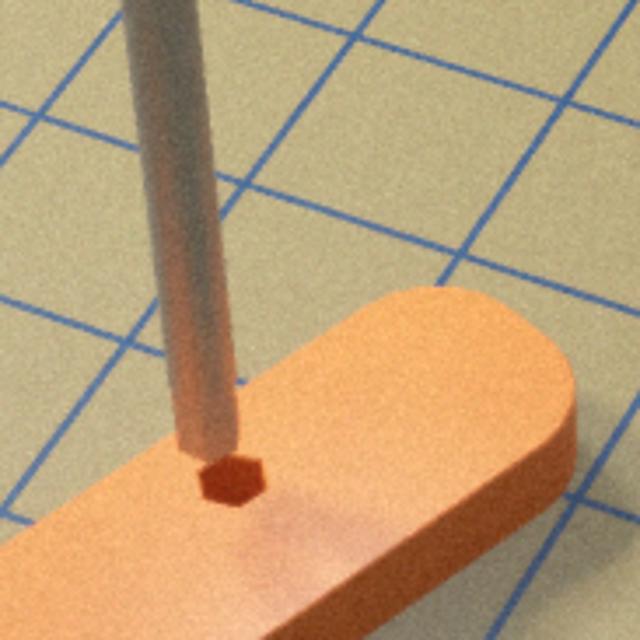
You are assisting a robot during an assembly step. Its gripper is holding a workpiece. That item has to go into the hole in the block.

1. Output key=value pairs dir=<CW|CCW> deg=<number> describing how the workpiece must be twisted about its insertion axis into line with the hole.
dir=CCW deg=14

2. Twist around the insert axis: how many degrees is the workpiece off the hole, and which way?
14°, clockwise

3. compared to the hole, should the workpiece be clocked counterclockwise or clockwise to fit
counterclockwise

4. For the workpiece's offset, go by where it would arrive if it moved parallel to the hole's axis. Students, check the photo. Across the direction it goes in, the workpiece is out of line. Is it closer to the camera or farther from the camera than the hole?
Closer

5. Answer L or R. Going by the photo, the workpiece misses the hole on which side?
L

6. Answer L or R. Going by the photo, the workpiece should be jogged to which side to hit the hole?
R
